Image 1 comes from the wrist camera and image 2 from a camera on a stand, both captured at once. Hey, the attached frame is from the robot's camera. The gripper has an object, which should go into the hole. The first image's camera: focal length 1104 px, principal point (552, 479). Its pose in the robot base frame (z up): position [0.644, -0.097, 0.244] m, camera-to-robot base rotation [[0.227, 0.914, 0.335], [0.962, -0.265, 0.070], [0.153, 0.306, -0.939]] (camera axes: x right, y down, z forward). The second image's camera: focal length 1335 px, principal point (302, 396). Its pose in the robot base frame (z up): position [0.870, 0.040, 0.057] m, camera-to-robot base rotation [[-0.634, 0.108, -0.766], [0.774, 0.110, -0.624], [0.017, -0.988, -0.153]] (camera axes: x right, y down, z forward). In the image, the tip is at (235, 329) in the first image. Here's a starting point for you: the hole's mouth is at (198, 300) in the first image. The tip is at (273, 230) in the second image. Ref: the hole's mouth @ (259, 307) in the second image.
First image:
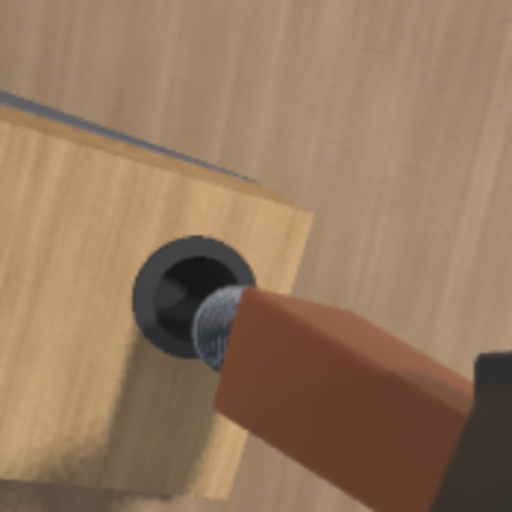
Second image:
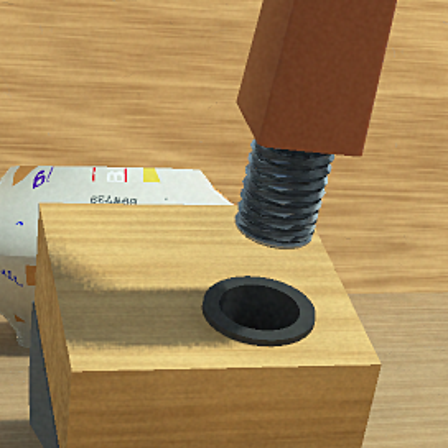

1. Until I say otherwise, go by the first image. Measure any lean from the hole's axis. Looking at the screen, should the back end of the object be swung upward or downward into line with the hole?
downward

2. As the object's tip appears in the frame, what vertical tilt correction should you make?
Tip tilted up
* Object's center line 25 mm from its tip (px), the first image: (295, 366)
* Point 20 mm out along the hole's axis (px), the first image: (240, 334)
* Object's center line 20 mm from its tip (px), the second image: (296, 136)
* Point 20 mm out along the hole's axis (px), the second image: (274, 221)
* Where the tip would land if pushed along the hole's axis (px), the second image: (260, 306)
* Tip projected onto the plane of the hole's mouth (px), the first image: (197, 299)
